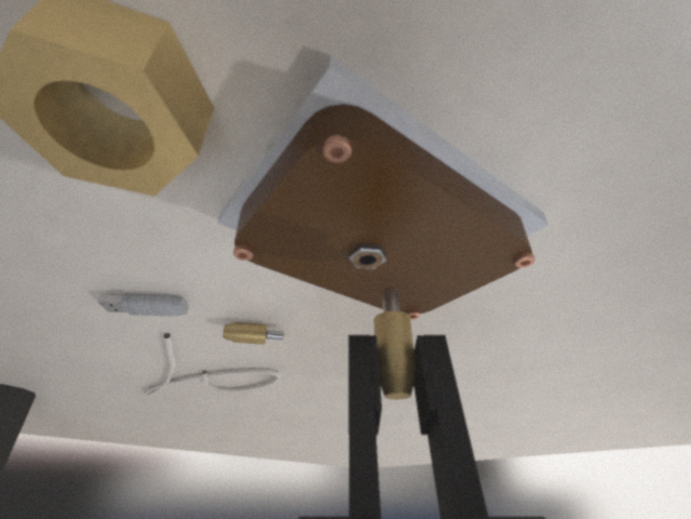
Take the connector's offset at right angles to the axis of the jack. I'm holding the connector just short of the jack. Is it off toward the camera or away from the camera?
It's off away from the camera.
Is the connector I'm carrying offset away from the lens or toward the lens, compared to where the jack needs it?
It's offset away from the lens.
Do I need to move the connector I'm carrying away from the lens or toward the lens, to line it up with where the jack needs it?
I need to move it toward the lens.
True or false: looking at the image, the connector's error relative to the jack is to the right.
True
